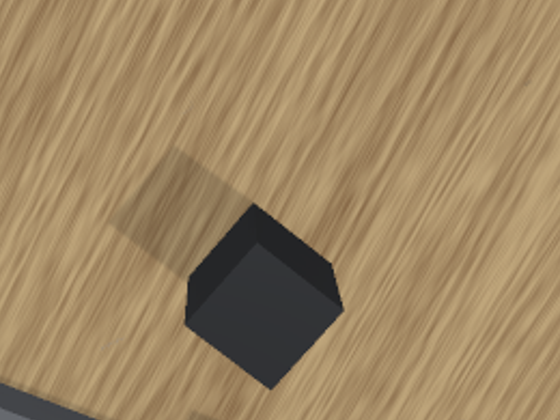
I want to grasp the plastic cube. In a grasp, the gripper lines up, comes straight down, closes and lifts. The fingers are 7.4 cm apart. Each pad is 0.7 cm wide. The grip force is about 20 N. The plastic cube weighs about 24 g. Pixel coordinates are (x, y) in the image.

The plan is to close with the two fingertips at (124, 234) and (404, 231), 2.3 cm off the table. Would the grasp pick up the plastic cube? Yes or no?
No
